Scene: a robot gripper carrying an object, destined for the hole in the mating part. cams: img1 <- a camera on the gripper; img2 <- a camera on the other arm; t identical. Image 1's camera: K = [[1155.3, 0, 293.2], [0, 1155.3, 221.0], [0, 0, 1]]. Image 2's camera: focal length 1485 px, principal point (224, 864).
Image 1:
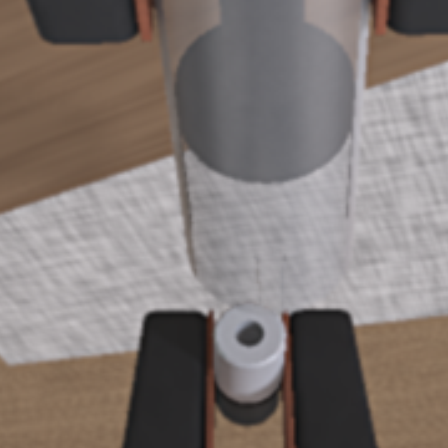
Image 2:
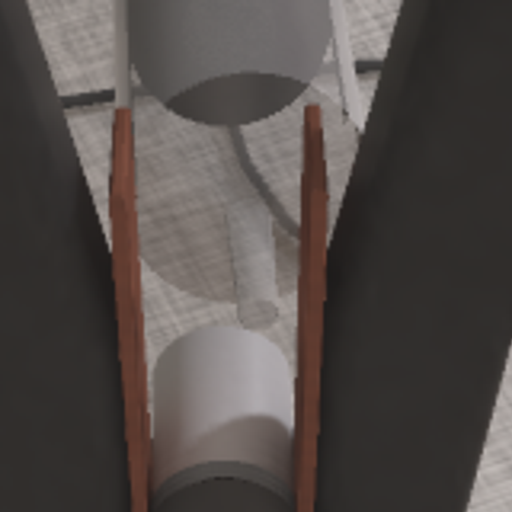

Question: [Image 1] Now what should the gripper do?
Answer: Swing the object's rear end 3° to the right and 4° toward the viewer, pivoting on its tip. Move the object 0.0029 m to the left and 0.0010 m toward the viewer. Then guide it straight in.

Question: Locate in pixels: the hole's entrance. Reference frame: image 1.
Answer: (249, 333)

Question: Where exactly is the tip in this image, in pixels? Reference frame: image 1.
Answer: (271, 305)

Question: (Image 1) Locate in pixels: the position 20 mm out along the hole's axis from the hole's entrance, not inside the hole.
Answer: (251, 263)

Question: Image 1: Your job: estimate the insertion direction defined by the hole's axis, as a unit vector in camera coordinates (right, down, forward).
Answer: [-0.05, 0.52, 0.85]

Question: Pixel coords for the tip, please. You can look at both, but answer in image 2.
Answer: (258, 315)

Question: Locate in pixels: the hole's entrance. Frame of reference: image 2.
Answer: (221, 375)

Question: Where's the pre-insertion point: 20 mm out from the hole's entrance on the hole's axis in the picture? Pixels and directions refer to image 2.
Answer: (218, 190)

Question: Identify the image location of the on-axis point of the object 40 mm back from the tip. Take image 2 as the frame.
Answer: (228, 24)

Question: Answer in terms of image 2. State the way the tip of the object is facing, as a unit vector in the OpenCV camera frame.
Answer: [0.06, 0.85, -0.52]

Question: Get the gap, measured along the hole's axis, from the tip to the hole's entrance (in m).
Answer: 0.0069 m

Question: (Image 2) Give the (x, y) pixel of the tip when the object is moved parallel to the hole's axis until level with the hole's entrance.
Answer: (260, 382)

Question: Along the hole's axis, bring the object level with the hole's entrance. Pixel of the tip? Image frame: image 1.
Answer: (270, 328)

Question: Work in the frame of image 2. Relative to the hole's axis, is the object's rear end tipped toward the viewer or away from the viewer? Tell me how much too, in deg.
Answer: away, 4°

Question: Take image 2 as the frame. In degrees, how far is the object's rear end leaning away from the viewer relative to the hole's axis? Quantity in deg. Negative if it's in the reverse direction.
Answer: +4
